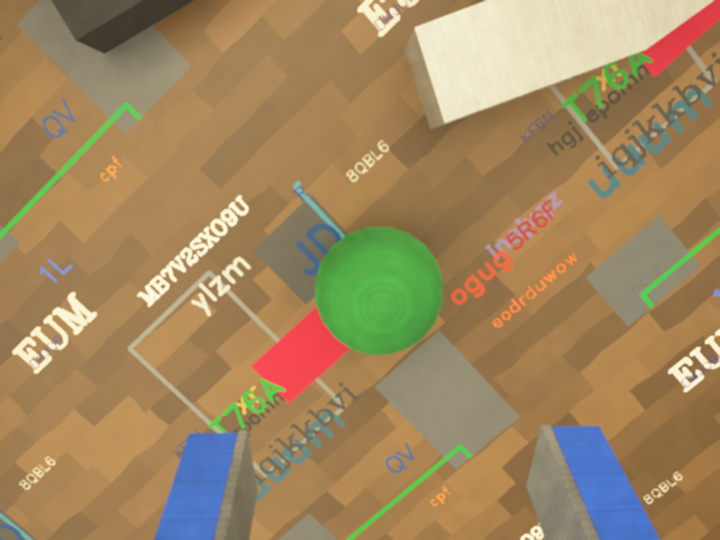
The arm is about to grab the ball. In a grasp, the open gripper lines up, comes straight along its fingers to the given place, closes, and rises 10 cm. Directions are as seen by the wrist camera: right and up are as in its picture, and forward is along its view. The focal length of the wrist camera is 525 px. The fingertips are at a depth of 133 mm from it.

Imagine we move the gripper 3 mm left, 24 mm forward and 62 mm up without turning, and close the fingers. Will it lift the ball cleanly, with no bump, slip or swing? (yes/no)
no
